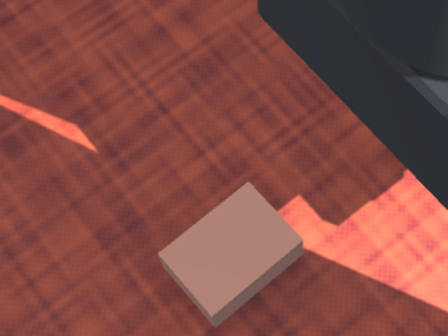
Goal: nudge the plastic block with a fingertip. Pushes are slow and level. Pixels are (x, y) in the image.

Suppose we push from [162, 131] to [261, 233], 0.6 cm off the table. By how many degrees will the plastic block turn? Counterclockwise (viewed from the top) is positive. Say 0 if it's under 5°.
-52
